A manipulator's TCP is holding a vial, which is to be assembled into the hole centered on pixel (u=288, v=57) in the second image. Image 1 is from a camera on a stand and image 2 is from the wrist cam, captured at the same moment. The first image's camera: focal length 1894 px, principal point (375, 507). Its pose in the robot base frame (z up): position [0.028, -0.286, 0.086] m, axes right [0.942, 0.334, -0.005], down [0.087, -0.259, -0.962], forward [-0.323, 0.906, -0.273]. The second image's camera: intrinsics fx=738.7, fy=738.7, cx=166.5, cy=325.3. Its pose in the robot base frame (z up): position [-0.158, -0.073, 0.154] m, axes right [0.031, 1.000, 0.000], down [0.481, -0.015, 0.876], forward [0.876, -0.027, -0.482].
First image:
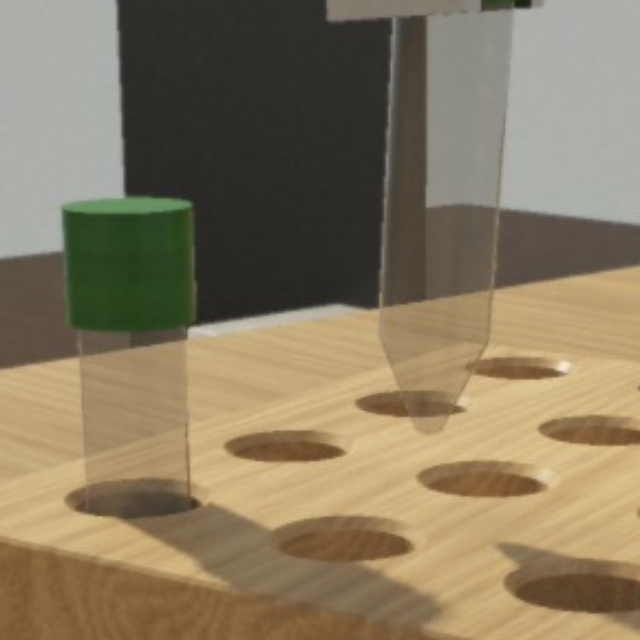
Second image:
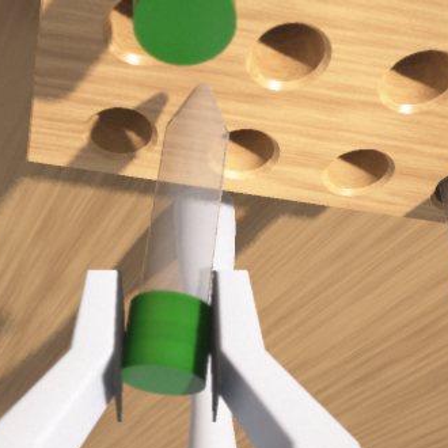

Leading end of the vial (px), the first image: (428, 428)
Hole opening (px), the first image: (487, 478)
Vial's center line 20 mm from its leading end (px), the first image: (437, 273)
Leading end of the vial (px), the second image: (203, 88)
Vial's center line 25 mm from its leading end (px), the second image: (189, 185)
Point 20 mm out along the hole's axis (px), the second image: (295, 123)
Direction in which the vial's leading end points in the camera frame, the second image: [0.13, -0.91, 0.38]
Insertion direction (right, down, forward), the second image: [0.00, -0.88, 0.48]
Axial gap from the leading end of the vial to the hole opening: 11 mm
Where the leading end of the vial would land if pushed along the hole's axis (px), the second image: (202, 52)
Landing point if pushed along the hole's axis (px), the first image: (428, 515)
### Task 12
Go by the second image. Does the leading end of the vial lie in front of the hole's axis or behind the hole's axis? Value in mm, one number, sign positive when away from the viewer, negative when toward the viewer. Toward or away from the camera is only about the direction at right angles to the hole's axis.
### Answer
-4
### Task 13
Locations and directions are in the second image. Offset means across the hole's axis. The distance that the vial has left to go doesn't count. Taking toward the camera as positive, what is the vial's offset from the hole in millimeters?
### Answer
4 mm
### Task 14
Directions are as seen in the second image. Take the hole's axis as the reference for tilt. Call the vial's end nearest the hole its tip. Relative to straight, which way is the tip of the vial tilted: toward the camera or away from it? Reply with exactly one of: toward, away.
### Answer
toward
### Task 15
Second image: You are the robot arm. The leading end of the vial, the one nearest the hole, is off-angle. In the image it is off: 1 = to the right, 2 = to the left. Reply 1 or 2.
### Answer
1
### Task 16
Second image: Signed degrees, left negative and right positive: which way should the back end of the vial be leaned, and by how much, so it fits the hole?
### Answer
+8°
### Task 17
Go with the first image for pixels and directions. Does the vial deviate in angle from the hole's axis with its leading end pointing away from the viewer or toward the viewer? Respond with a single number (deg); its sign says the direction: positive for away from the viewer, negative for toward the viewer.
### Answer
9
